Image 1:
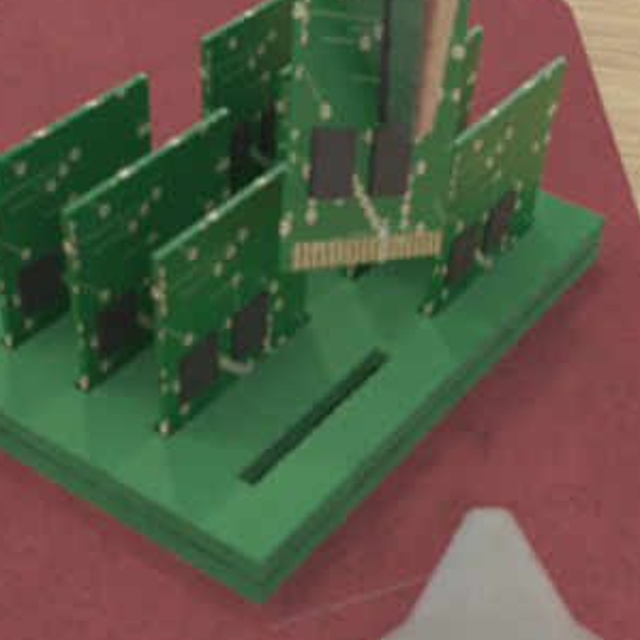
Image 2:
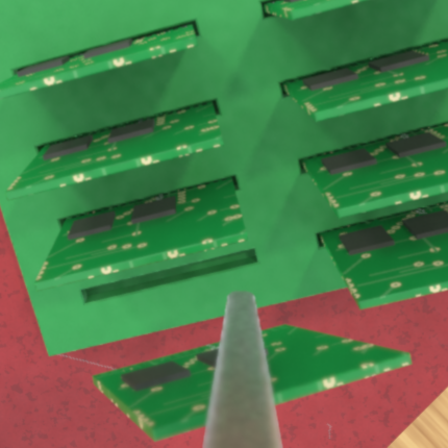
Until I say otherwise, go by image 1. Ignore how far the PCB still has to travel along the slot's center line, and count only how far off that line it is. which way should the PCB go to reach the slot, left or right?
left
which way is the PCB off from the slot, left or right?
right
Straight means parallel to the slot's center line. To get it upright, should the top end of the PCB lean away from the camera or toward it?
toward
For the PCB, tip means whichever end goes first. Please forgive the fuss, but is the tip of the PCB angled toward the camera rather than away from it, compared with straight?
Yes
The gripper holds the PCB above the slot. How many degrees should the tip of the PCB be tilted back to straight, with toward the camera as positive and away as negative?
-27°
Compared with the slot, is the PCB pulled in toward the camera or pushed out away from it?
Pushed out
